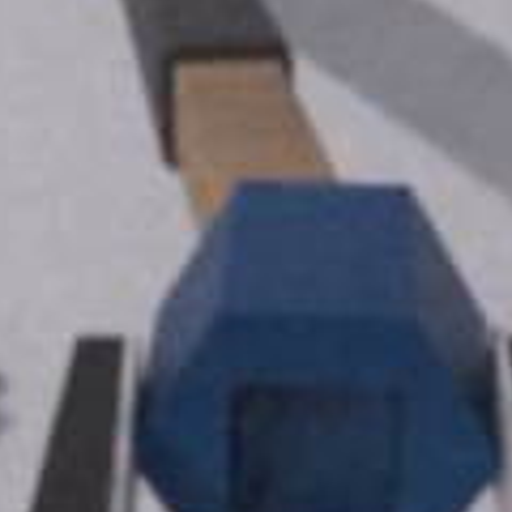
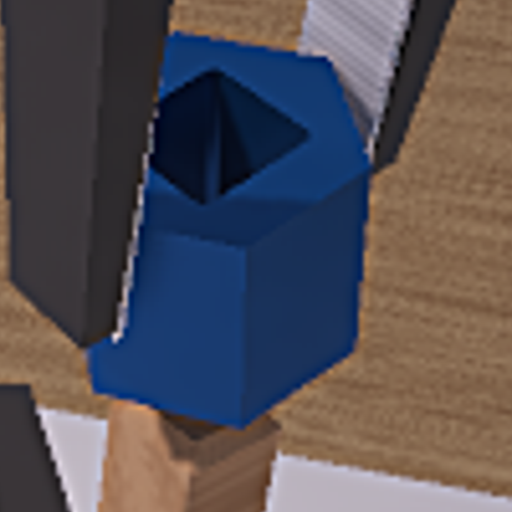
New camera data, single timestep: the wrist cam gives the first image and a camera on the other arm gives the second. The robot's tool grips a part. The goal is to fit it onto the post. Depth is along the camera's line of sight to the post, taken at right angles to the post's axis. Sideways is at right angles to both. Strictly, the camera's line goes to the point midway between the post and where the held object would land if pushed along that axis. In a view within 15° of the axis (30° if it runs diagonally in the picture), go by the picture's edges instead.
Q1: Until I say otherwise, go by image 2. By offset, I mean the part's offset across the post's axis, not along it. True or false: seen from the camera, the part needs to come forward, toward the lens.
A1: True

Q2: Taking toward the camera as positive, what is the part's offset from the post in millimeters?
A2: -1.7 mm

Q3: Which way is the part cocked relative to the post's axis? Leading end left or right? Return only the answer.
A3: Right

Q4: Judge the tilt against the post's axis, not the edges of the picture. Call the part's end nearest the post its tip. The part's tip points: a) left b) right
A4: b

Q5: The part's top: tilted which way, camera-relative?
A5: Toward the camera.
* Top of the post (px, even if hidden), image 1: [292, 281]
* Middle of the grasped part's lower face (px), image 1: [321, 310]
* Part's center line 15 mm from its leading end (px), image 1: [316, 396]
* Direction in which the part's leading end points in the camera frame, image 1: [0.06, -0.48, 0.87]
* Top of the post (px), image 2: [197, 402]
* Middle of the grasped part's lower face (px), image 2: [207, 318]
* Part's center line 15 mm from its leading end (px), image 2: [208, 210]
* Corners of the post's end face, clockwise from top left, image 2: [123, 393], [200, 355], [272, 410], [194, 451]
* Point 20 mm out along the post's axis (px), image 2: [222, 243]
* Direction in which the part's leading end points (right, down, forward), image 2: [0.16, 0.64, 0.75]
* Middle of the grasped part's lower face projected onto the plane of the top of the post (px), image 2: [196, 390]
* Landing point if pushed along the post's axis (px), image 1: [304, 268]

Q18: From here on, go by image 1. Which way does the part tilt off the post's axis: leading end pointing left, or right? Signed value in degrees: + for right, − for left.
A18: 11

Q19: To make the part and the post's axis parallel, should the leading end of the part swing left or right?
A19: Left
